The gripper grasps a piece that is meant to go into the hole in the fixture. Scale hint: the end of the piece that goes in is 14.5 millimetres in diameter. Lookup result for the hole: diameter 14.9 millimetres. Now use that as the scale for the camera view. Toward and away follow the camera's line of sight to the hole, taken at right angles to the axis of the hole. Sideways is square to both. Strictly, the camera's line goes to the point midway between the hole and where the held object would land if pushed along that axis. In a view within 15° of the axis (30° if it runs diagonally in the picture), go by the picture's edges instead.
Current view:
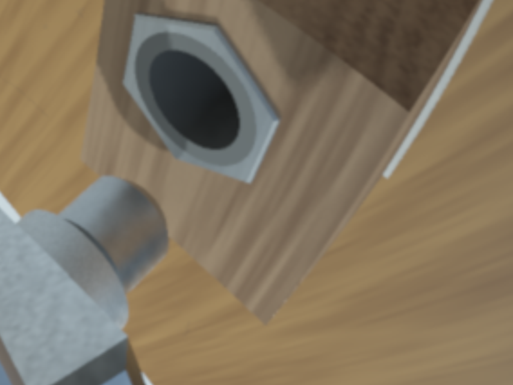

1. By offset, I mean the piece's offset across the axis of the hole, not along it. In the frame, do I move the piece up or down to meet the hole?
up
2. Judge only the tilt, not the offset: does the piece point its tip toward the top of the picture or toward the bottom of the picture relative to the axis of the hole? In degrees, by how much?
0°
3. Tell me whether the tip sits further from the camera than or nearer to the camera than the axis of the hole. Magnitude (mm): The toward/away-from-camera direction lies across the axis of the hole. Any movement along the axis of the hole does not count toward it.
further, 17.2 mm
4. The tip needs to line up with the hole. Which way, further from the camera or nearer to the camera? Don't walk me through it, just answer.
nearer
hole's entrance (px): (193, 100)
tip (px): (139, 209)
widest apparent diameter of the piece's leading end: 71 px
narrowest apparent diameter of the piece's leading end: 35 px
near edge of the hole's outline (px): (218, 73)
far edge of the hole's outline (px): (171, 124)
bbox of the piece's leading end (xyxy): [113, 180, 166, 238]
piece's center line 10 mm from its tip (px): (93, 253)
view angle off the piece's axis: 60°
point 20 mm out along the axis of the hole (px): (94, 193)
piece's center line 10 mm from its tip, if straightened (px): (93, 253)
